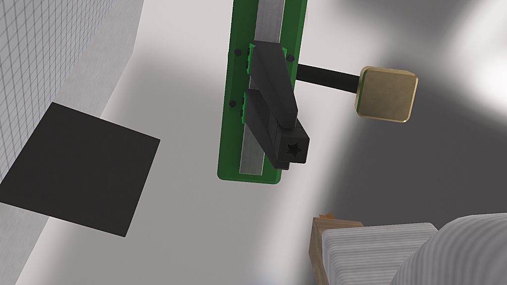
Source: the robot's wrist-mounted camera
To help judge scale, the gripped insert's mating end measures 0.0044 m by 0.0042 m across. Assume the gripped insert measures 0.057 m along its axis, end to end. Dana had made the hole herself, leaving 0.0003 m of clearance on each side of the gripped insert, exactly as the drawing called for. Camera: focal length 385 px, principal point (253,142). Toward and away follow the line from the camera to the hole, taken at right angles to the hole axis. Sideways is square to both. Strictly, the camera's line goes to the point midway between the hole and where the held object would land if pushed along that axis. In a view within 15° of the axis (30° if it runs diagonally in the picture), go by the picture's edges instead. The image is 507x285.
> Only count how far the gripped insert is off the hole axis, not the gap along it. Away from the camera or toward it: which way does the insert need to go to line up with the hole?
toward

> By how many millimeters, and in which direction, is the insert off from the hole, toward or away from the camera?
1.3 mm away from the camera

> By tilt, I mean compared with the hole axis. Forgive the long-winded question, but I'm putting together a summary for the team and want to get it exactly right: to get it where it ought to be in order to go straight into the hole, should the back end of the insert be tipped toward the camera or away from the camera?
Away

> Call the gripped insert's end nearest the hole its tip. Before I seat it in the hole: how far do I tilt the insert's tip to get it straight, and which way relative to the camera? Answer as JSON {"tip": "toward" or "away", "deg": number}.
{"tip": "toward", "deg": 10}

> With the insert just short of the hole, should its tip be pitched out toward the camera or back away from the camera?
Out toward the camera
